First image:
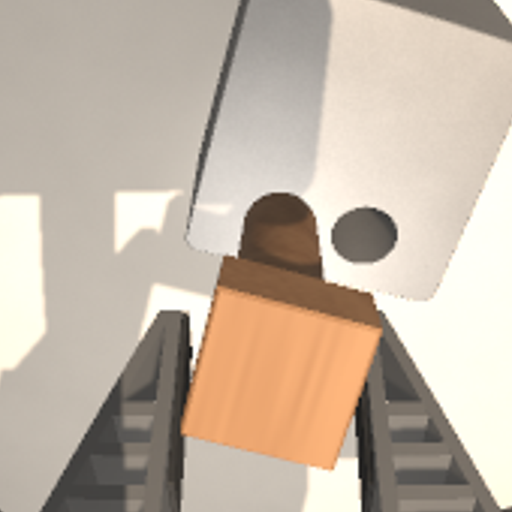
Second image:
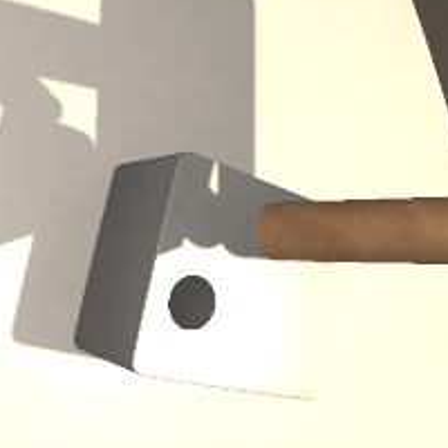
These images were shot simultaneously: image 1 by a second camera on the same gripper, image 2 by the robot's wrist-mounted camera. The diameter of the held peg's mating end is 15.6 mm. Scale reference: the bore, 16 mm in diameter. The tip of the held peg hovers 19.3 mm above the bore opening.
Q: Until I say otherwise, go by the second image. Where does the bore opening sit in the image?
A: [192, 302]

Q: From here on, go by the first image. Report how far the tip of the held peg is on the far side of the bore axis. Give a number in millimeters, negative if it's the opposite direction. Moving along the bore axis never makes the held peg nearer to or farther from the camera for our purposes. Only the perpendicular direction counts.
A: -15.7

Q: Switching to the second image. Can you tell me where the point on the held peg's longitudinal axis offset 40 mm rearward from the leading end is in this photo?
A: [411, 230]

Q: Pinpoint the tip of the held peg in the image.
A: [273, 231]

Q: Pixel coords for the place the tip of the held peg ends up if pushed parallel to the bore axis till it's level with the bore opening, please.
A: [231, 231]

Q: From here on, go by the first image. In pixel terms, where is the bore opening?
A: [364, 236]

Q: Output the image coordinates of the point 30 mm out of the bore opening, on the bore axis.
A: [376, 310]

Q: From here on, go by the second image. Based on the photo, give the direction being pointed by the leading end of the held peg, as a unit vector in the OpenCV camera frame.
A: [-0.79, 0.01, 0.61]

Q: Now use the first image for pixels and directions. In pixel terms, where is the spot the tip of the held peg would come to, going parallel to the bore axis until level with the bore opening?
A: [279, 184]

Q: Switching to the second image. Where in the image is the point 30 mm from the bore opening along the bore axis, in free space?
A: [257, 314]

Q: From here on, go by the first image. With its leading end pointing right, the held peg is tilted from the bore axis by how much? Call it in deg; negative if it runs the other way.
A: -1

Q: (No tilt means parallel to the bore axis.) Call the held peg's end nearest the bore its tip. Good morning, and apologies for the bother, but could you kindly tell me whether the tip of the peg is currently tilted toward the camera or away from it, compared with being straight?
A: Away

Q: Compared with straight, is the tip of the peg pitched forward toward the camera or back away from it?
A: The tip is pitched back away from the camera.

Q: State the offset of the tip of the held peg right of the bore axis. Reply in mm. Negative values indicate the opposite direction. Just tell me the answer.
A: -18.6

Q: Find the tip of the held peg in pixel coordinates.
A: [280, 228]

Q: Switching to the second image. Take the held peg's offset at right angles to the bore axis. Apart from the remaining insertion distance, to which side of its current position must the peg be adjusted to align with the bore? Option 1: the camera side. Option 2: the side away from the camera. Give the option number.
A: 1

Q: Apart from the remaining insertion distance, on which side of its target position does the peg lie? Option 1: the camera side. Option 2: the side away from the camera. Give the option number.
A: 2

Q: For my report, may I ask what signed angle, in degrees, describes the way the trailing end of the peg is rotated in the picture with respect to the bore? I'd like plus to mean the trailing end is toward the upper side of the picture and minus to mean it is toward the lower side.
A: +2°

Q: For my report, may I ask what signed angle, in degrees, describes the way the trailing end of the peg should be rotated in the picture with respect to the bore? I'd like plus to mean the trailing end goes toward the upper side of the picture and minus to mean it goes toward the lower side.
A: -2°
